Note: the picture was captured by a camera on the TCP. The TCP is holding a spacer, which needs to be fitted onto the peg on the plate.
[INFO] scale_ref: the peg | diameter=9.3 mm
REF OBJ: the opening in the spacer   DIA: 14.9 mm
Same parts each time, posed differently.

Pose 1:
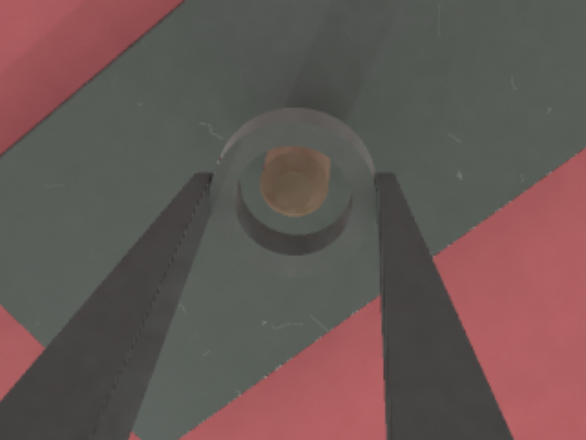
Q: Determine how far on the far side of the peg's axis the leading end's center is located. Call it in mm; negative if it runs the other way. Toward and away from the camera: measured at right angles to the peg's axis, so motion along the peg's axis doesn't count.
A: -1.6
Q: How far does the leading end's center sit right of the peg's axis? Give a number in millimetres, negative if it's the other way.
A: 0.3
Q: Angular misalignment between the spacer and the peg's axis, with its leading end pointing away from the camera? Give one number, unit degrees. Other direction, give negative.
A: -0.2
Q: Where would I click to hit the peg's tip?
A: (293, 190)
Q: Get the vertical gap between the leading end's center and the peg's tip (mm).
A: 1.4

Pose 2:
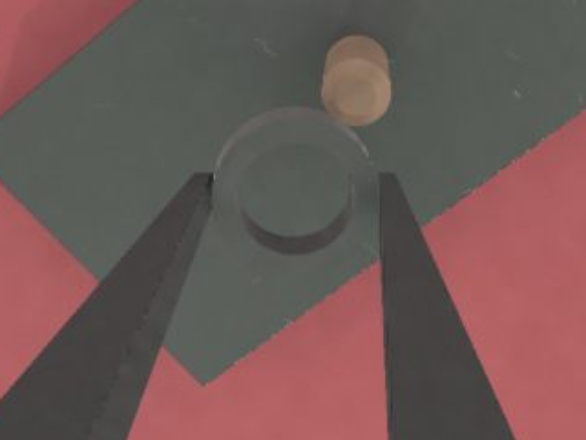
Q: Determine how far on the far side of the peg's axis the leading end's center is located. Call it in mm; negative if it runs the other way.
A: 12.0
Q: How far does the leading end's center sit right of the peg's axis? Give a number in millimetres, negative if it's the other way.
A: -6.8
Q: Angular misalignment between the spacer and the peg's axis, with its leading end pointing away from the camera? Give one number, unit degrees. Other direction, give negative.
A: 3.8
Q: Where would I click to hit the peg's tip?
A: (356, 96)
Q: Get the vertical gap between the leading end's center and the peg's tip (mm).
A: 3.1

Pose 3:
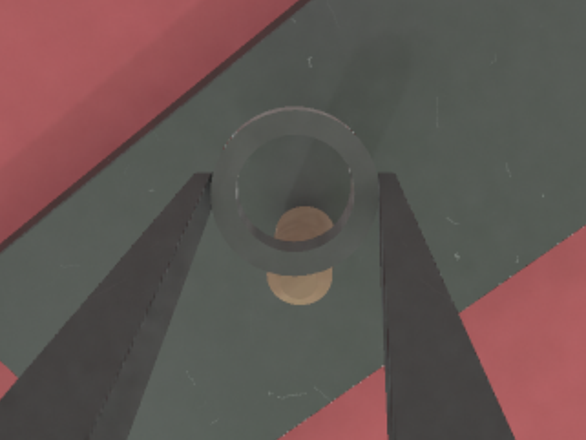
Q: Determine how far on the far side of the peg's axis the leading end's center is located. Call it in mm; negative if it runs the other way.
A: -15.6
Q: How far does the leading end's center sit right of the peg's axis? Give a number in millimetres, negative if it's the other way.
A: -2.6
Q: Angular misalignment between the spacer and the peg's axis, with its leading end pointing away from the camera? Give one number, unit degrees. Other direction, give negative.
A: 13.3
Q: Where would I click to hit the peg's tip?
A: (298, 282)
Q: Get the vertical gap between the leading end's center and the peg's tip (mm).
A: 3.3

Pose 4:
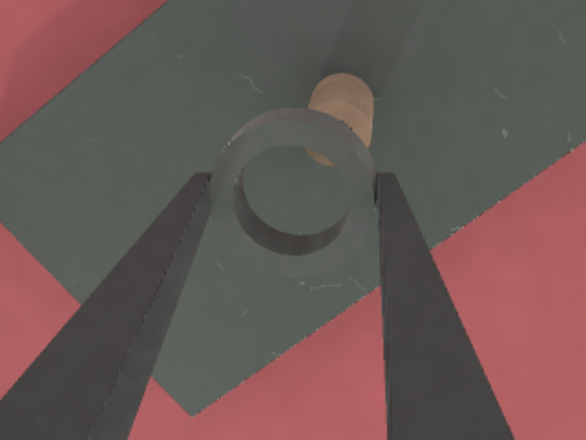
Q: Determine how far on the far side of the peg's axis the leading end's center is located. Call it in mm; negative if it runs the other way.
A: 6.9
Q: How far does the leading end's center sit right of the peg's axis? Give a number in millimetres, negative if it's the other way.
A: -3.4
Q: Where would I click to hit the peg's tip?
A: (335, 139)
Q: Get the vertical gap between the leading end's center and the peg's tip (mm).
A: 1.1

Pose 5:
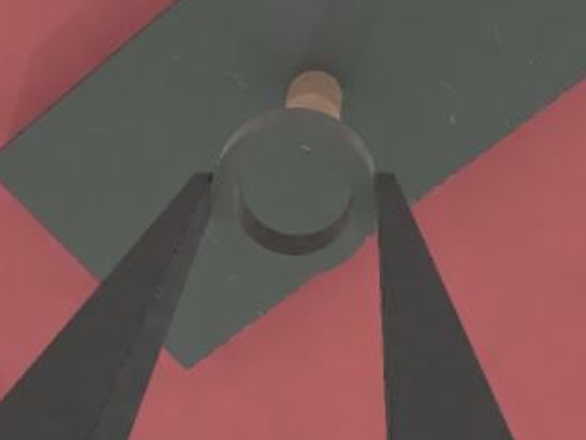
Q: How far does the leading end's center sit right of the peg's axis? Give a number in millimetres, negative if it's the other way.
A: -0.5
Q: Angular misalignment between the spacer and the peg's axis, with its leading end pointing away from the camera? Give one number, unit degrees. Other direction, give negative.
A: 0.1
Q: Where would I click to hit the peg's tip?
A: (310, 125)
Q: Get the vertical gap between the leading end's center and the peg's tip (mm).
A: 25.5

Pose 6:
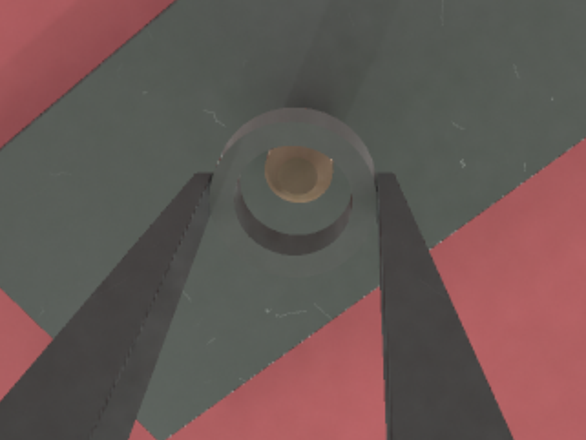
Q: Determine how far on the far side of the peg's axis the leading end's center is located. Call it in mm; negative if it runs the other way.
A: 0.0
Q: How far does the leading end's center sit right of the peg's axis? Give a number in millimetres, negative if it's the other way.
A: 0.0
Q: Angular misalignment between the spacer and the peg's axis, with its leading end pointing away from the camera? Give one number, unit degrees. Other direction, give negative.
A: 0.0
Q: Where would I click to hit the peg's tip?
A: (297, 176)
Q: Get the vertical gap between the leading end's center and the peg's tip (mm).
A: 2.6

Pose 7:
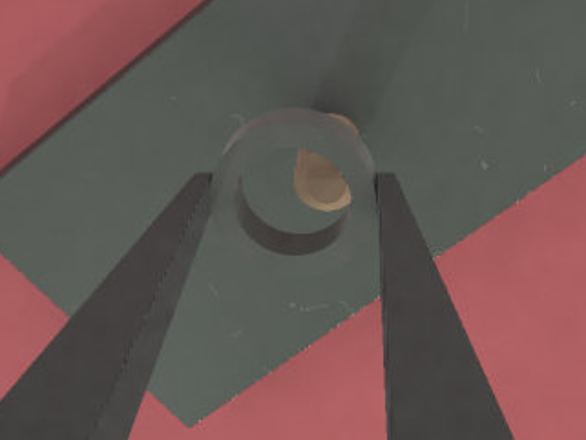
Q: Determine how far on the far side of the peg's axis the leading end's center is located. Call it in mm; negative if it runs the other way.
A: -2.4
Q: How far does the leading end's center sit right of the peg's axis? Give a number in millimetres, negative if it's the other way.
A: -3.9
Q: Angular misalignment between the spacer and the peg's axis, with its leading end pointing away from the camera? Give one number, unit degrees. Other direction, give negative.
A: 1.3
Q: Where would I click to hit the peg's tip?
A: (326, 186)
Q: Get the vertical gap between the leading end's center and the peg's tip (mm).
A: 5.0

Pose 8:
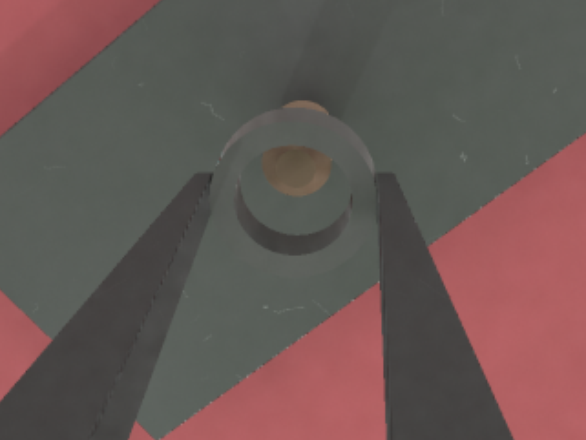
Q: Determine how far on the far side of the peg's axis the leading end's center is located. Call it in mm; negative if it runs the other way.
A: 1.7
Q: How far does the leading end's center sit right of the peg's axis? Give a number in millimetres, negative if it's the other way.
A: 0.5
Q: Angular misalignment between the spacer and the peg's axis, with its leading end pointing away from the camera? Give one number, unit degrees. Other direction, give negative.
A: 0.4
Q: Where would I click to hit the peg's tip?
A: (295, 169)
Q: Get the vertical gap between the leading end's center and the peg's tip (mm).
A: 0.7
